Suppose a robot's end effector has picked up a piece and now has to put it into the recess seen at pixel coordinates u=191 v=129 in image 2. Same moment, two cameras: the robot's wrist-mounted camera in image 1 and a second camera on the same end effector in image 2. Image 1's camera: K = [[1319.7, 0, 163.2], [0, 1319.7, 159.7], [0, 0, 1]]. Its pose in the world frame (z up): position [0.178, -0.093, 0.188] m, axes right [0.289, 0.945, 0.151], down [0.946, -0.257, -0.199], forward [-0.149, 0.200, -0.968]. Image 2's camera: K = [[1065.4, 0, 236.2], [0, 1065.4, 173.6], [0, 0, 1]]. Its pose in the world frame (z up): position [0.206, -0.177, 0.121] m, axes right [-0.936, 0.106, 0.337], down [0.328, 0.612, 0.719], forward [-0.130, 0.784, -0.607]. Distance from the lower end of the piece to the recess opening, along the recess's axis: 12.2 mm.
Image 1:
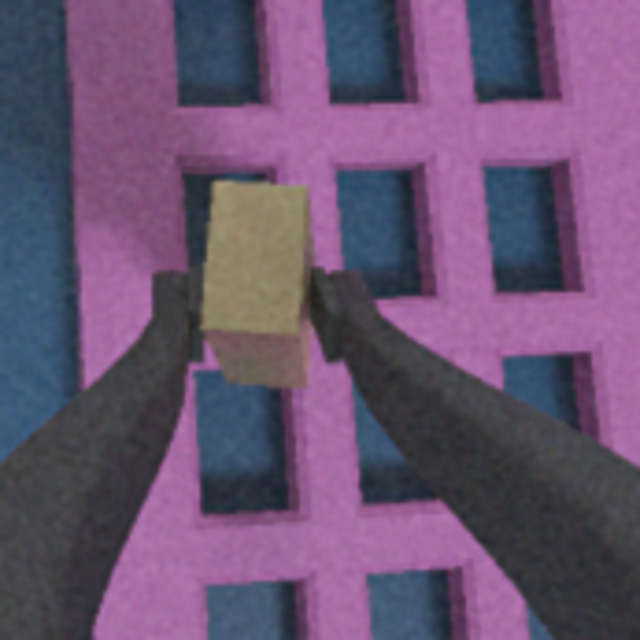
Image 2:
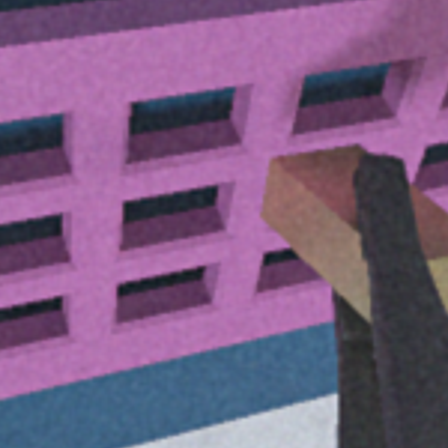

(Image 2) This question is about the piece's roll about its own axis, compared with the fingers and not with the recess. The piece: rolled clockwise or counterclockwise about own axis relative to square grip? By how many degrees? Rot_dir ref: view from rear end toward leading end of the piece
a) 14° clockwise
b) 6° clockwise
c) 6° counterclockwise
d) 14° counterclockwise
b
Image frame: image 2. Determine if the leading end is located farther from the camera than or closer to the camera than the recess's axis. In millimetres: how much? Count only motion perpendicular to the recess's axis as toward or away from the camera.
farther, 7.0 mm
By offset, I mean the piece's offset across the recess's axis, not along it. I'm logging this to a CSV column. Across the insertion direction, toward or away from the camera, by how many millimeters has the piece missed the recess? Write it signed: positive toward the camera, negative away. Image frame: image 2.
-7.0
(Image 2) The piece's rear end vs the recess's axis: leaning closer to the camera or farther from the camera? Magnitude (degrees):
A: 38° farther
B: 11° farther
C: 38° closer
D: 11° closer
D
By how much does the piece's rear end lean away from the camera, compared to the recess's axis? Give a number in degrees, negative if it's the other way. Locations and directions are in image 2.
-11
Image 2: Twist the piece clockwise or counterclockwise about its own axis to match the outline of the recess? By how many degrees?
counterclockwise, 9°
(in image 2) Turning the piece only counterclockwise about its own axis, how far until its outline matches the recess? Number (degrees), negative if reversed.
9
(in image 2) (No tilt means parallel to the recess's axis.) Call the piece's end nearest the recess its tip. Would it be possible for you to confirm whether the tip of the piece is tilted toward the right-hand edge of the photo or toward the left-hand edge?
It is tilted toward the left-hand edge.
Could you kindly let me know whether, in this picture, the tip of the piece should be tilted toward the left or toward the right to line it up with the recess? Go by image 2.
The tip should be tilted toward the right.
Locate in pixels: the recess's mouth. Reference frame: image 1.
x=248, y=440
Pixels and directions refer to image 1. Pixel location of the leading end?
x=272, y=322
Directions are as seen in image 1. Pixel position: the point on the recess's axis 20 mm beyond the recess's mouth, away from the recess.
x=285, y=441
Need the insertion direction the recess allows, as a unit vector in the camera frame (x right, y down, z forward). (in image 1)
[-0.15, 0.20, 0.97]
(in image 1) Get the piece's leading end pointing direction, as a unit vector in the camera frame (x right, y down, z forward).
[0.14, 0.34, 0.93]
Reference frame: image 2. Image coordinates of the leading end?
x=308, y=178
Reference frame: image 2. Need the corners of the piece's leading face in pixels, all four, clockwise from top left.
x=268, y=156, x=357, y=142, x=345, y=199, x=258, y=215
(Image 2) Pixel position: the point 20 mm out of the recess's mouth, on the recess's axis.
x=237, y=231
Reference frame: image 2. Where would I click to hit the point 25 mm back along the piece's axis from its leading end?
x=416, y=271
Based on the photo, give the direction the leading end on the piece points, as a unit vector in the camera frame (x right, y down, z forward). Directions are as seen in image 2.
[-0.51, -0.47, 0.72]
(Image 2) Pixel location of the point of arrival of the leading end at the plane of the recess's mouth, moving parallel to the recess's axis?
x=278, y=120
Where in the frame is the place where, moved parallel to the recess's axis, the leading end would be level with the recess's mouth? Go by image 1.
x=250, y=330
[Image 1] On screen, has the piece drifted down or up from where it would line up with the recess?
Up
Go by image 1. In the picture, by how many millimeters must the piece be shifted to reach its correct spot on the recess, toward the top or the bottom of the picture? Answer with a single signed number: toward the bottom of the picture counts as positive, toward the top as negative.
+14.1 mm
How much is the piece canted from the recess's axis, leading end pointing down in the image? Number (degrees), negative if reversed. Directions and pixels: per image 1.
9
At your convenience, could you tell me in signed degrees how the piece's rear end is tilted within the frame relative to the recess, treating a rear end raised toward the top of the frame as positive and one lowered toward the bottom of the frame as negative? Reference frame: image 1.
+9°
